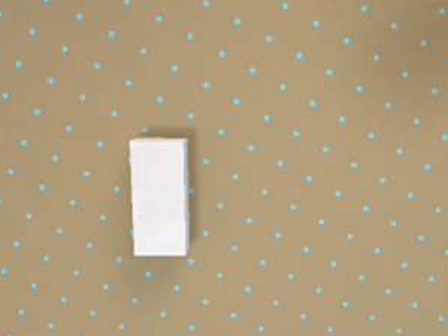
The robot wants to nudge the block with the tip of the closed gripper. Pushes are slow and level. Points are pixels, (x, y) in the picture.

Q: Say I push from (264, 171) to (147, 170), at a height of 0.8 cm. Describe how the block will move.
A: It slides, and turns counterclockwise by about 35° (seen from above).
